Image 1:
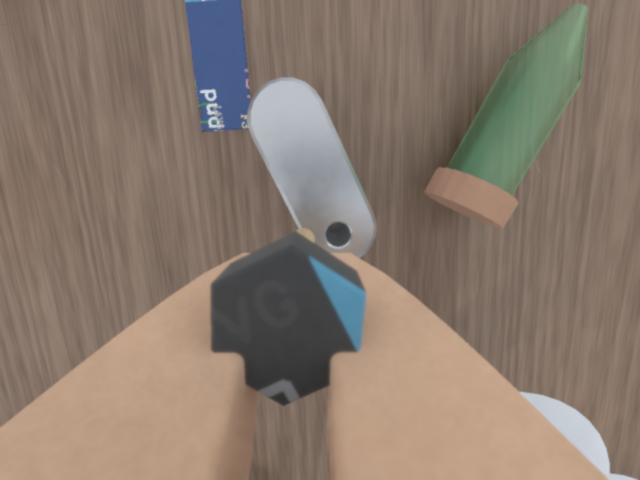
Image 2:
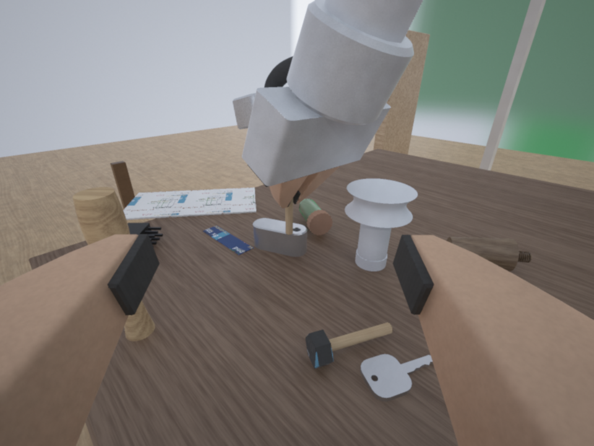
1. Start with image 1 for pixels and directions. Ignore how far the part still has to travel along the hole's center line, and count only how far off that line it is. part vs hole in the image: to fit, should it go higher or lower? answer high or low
high

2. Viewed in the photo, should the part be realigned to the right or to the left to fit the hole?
Right

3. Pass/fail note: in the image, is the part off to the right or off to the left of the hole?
Off to the left

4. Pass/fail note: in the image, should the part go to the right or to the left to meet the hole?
To the right
